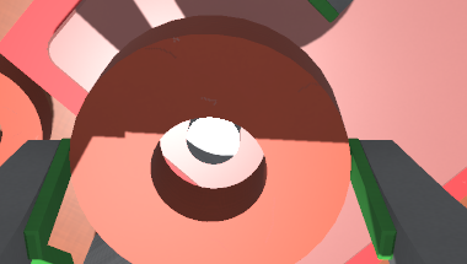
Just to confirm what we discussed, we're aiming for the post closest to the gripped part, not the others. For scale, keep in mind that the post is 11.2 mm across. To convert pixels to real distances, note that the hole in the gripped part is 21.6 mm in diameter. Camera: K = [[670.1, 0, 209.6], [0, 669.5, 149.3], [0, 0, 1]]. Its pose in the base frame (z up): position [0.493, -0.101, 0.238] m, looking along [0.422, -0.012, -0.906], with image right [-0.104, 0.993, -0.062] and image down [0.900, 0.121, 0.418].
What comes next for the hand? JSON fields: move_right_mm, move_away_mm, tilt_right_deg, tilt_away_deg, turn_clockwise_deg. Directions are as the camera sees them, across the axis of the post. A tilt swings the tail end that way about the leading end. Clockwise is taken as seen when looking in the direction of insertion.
{"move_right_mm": 0.0, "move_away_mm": 1.1, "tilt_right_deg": 0, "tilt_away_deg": 0, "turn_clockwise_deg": 0}
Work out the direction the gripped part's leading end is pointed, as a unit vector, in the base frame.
[0.00, 0.00, -1.00]
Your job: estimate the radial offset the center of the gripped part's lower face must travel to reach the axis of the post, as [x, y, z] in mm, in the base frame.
[1.1, 0.0, 0.0]
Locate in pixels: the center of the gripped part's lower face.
(212, 141)
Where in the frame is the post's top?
(213, 140)
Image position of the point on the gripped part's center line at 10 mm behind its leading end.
(209, 162)
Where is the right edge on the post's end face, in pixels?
(239, 144)
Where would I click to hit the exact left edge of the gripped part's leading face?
(86, 123)
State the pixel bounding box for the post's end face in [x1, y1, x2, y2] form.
[186, 115, 239, 164]
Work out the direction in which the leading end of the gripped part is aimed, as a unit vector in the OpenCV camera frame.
[0.06, -0.42, 0.90]
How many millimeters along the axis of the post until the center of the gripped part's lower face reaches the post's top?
3.0 mm
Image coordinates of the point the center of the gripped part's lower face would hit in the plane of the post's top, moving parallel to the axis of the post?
(213, 135)
